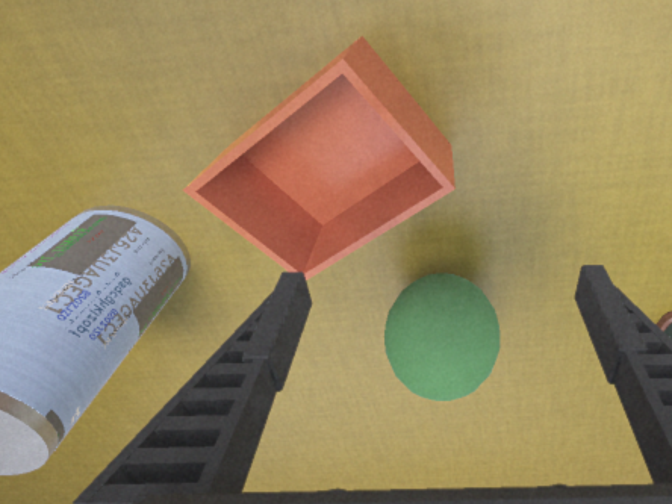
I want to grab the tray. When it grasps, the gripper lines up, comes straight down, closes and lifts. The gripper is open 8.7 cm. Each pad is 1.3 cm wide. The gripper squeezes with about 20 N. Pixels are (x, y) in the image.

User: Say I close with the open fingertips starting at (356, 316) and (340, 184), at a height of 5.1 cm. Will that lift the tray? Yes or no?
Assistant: No
